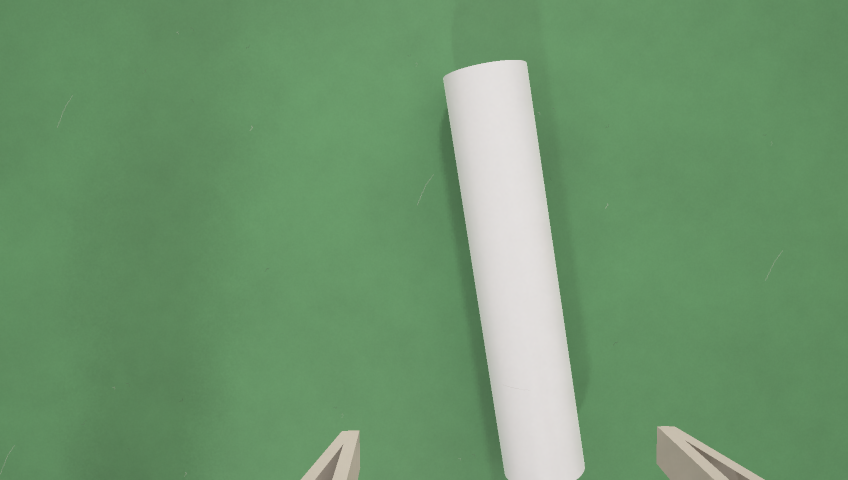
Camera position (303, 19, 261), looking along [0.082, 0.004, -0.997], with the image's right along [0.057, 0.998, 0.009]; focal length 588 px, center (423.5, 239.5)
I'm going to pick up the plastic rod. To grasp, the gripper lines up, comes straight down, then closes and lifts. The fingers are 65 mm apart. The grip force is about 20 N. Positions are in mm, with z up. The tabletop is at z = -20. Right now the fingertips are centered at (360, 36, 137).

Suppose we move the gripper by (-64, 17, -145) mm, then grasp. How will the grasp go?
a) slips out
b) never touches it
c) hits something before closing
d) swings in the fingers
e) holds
e

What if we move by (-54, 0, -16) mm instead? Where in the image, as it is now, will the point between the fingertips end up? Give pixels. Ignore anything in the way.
(488, 198)

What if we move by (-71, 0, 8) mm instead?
(498, 112)

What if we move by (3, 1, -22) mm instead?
(498, 420)

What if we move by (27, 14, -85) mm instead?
(515, 415)
